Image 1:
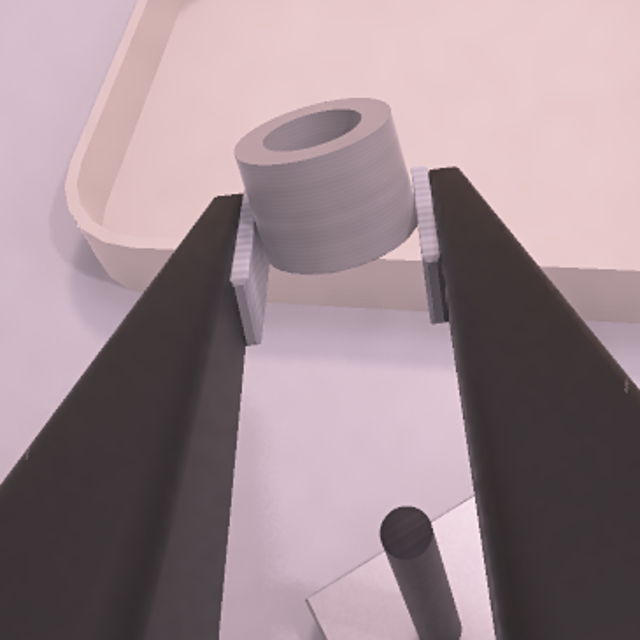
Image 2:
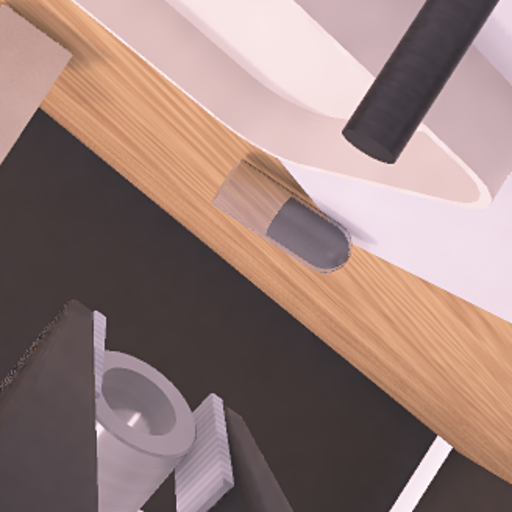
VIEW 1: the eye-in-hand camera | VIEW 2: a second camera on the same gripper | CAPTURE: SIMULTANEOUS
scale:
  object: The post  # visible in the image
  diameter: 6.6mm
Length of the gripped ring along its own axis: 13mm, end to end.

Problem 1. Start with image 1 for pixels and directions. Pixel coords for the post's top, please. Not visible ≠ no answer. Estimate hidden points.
[406, 532]
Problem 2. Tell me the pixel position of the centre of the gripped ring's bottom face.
[343, 236]
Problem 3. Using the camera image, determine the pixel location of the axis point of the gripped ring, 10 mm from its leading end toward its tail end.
[319, 154]
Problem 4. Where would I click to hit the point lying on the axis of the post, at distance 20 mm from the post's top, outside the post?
[382, 463]
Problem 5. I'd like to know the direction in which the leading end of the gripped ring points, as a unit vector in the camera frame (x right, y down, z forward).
[0.26, 0.92, 0.29]
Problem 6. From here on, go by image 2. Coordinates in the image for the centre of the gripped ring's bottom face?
[138, 400]
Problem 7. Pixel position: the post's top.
[368, 146]
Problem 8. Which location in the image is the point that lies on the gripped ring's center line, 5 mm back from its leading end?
[118, 426]
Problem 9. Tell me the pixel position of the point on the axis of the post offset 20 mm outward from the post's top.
[267, 303]
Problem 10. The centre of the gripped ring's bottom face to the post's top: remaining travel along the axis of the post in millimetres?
37.5 mm
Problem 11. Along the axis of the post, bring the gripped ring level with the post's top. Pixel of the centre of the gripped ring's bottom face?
[301, 148]
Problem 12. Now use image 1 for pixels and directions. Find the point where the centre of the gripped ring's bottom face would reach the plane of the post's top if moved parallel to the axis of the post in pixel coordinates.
[391, 395]
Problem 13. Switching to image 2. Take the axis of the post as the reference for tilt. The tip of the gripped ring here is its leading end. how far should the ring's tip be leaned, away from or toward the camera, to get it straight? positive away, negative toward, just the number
+29°
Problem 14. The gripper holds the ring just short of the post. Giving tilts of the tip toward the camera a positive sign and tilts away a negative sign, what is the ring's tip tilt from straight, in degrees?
+29°
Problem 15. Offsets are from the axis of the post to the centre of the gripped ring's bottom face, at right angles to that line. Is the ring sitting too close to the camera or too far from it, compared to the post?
Too far
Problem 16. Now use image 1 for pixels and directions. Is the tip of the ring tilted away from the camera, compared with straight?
No
